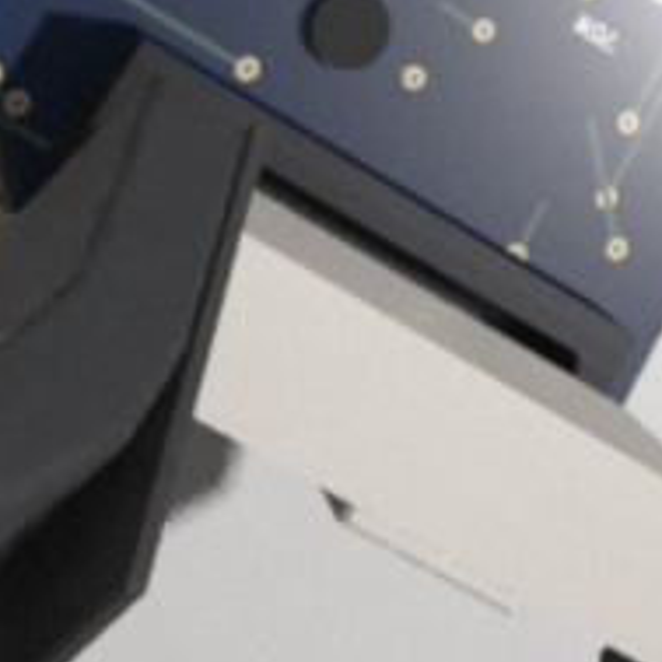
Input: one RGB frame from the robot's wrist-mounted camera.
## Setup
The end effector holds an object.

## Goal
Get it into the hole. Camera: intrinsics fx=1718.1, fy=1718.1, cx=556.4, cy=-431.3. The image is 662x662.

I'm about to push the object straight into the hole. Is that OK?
Yes. It's lined up and straight, so push it straight in.
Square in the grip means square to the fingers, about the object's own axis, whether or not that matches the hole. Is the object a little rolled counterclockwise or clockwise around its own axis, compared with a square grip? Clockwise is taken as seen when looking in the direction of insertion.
counterclockwise
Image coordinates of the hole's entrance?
[345, 288]
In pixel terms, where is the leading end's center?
[380, 341]
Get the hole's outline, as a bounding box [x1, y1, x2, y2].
[83, 100, 585, 468]
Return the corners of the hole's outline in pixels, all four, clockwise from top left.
[156, 100], [585, 356], [525, 468], [83, 214]
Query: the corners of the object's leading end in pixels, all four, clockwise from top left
[175, 142], [635, 414], [574, 529], [100, 261]
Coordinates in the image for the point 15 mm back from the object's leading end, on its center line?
[440, 419]
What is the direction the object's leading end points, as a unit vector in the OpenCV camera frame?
[-0.34, 0.11, 0.94]
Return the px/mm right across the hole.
13.3
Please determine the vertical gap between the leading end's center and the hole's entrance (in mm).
12 mm
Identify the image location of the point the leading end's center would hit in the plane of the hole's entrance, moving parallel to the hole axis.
[343, 291]
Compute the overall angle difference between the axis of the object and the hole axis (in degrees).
1 degree
